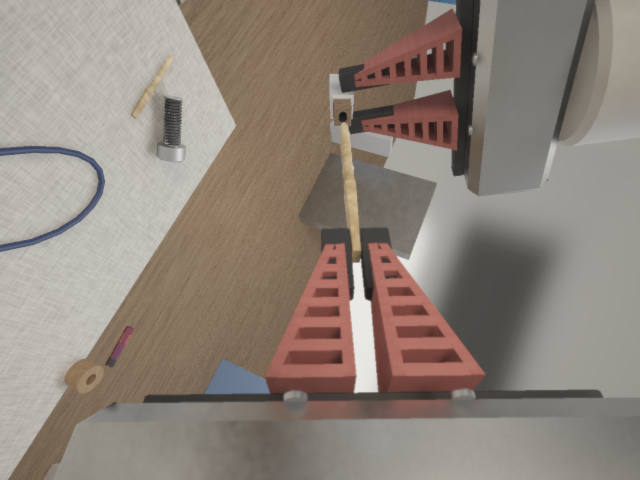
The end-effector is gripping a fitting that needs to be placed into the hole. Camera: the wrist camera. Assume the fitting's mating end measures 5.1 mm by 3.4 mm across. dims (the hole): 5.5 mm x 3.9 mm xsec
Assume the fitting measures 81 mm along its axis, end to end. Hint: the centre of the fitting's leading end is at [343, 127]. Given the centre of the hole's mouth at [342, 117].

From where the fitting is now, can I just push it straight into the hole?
Yes. It's lined up and straight, so push it straight in.
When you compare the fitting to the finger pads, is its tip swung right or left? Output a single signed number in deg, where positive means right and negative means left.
0
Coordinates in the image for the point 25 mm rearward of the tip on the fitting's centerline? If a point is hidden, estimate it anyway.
[346, 157]
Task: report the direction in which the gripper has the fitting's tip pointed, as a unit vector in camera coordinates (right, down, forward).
[-0.01, -0.74, 0.67]
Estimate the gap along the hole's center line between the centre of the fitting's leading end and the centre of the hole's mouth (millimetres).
9
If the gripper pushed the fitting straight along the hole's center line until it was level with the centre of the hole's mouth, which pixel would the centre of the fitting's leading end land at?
[342, 117]
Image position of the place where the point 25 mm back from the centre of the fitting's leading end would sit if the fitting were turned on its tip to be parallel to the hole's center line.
[346, 157]
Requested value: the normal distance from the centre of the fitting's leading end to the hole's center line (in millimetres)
0
